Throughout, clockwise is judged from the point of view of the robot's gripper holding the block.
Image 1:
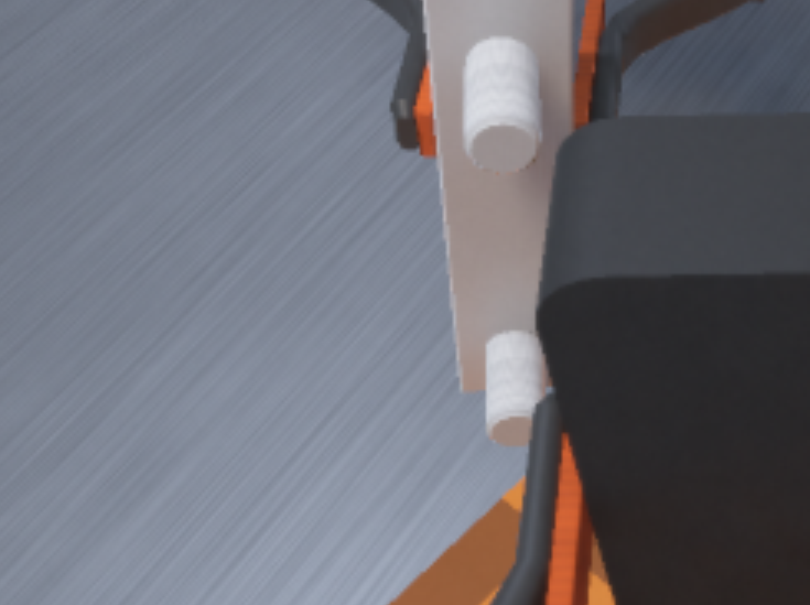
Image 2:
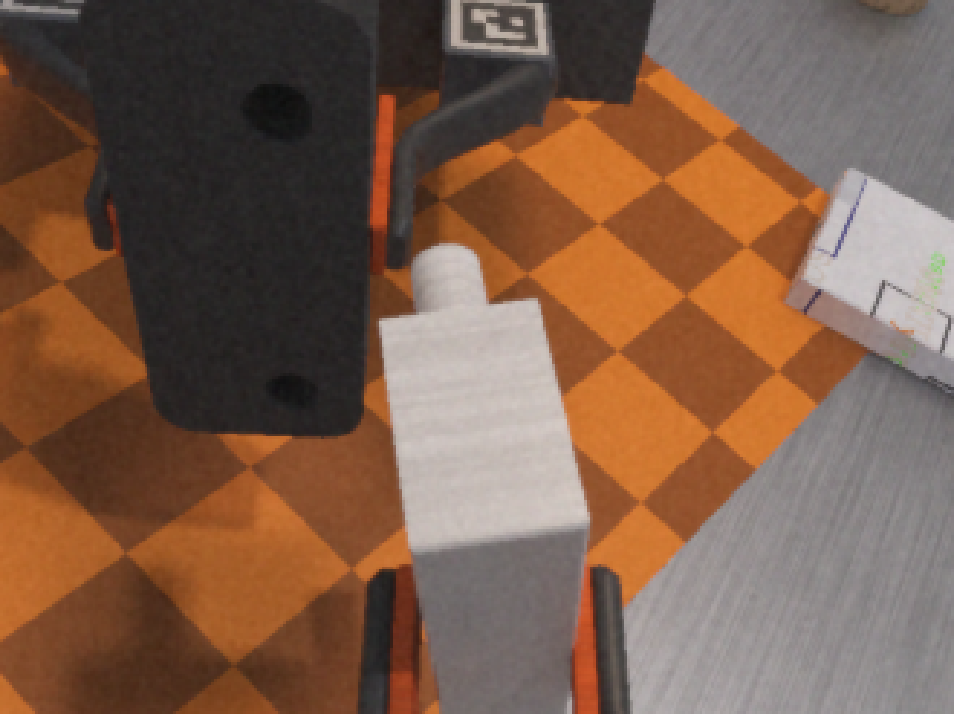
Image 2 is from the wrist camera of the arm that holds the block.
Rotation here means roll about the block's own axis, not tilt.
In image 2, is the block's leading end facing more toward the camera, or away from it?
away
